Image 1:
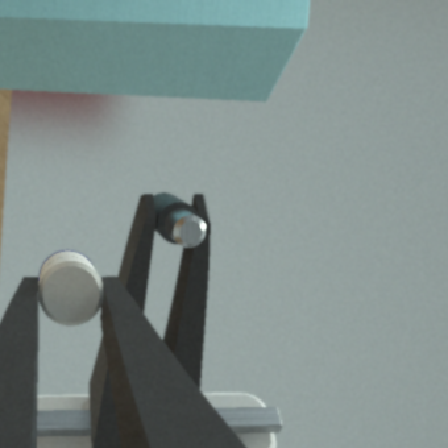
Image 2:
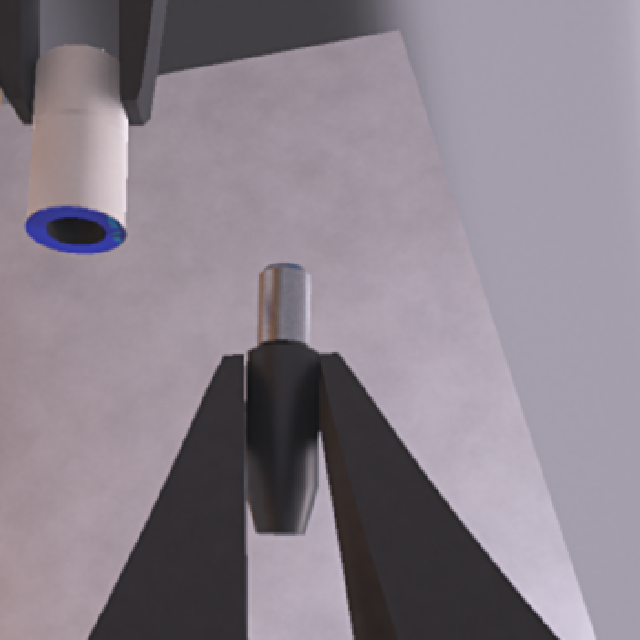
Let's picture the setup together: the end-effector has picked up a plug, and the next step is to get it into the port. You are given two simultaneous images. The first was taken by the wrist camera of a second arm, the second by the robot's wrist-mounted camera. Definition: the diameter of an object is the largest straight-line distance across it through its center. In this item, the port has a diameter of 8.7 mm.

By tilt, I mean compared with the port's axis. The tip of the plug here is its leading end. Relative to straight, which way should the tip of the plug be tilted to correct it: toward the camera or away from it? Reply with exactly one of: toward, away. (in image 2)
away

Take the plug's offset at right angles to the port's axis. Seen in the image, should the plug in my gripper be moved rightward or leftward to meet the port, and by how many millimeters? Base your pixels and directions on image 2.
Leftward, 31.7 mm

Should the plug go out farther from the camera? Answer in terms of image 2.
No

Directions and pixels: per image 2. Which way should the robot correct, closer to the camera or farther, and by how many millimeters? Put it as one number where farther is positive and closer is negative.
-9.1 mm
